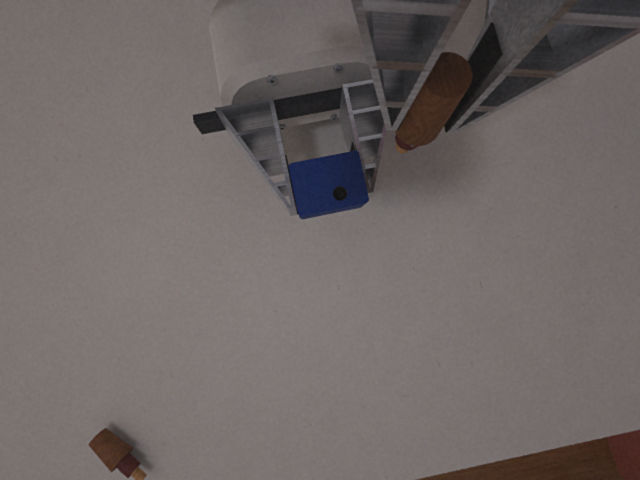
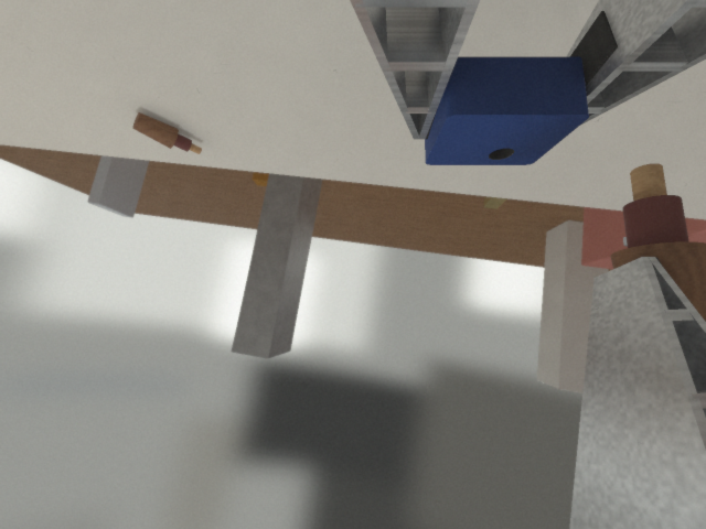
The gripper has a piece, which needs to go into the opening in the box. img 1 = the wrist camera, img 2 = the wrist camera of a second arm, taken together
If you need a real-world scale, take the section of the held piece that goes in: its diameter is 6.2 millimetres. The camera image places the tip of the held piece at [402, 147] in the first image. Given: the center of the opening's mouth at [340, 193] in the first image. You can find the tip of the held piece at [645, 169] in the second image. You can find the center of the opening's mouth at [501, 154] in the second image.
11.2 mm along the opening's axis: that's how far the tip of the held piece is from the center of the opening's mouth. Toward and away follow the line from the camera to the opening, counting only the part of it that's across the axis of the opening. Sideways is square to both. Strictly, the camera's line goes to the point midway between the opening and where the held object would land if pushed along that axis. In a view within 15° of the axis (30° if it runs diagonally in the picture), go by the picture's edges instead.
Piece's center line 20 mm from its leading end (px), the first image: [415, 125]
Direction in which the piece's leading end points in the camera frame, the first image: [0.03, 0.08, 1.00]
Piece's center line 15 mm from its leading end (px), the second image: [653, 224]
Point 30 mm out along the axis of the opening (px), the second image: [508, 250]
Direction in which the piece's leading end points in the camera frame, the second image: [0.06, -0.98, 0.21]
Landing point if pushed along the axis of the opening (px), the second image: [639, 129]
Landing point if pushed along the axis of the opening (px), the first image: [394, 155]

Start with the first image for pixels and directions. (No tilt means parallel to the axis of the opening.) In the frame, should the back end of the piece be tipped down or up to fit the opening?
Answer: down

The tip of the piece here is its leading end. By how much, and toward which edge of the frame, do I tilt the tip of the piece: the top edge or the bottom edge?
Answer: 3° toward the top edge

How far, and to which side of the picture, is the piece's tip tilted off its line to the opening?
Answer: 4° to the right

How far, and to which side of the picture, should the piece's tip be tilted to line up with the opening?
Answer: 4° to the left

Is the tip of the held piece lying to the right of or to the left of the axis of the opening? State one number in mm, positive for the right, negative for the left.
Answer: 27.1

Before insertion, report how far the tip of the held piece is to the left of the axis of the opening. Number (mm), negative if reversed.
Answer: -27.1

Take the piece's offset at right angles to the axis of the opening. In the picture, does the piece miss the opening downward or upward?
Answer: It misses upward in the picture.

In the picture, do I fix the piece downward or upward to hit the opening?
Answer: Fix it downward in the picture.
